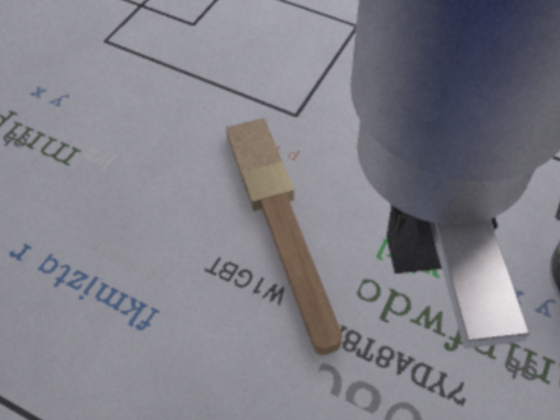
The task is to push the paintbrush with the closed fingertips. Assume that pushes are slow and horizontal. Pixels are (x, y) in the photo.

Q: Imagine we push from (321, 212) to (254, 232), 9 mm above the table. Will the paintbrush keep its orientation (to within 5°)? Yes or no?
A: No
